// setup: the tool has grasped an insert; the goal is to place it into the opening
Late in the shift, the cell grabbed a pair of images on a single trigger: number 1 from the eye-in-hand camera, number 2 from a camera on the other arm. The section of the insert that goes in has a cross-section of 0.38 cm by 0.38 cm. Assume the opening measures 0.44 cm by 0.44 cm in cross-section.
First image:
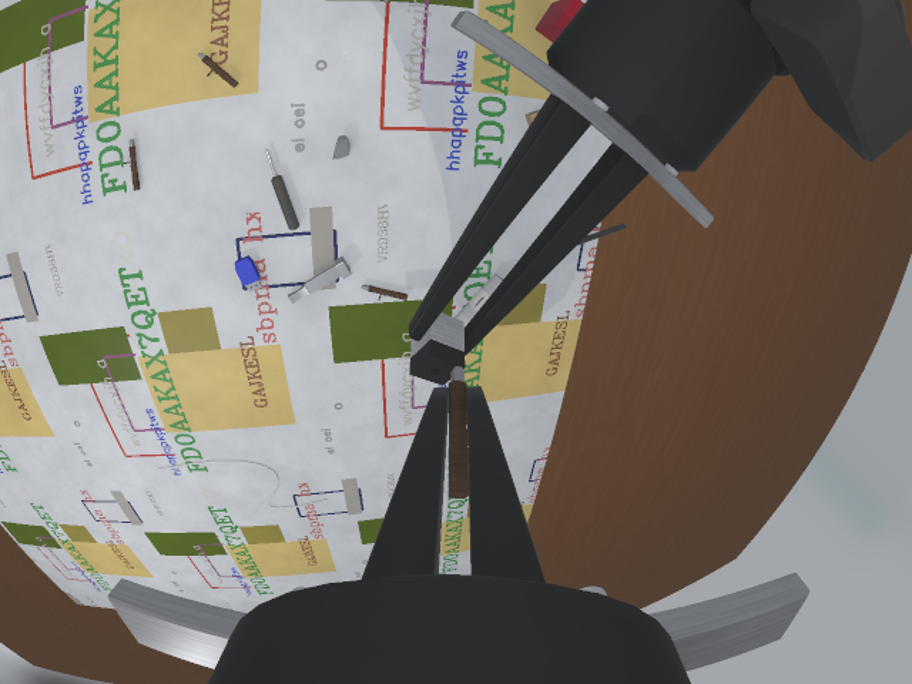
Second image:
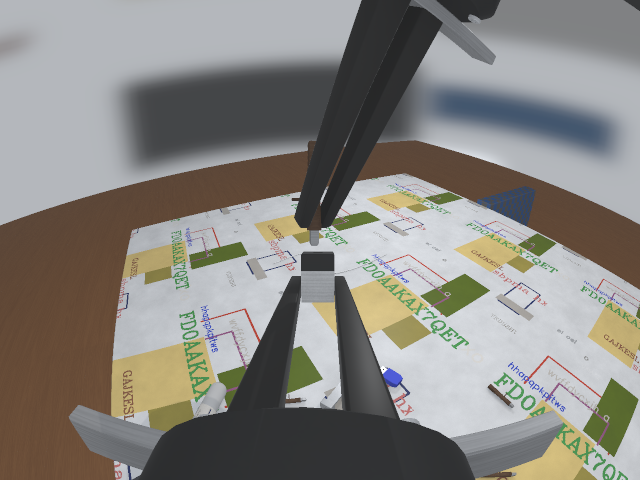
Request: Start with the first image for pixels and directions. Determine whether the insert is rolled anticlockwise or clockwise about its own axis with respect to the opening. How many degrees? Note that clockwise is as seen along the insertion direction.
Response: Hard to tell from this view: probably between 27° clockwise and 32° anticlockwise. A closer look or another angle would help.
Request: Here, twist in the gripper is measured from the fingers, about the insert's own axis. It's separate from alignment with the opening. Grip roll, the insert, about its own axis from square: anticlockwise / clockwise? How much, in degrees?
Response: Unclear from this view: probably between 58° clockwise and 1° anticlockwise. A closer look or another angle would help.
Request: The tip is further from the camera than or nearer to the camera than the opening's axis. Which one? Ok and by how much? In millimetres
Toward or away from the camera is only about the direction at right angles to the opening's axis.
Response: 9.7 mm nearer
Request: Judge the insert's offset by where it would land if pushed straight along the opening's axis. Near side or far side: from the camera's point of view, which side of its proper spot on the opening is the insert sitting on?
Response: Near side
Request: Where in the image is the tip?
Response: [457, 368]
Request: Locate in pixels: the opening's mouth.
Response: [436, 372]
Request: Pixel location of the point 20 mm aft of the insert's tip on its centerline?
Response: [457, 416]
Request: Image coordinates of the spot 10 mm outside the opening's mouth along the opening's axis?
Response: [436, 393]
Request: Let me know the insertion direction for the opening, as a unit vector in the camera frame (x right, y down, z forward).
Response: [-0.01, -0.79, 0.61]
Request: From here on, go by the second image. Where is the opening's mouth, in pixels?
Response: [317, 252]
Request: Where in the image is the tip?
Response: [314, 245]
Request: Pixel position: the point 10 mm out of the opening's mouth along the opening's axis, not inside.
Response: [317, 232]
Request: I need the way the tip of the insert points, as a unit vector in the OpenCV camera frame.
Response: [0.00, 1.00, 0.03]
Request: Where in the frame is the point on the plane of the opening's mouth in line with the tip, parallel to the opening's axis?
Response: [314, 255]
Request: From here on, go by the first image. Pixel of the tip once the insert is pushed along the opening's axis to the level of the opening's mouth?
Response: [457, 358]
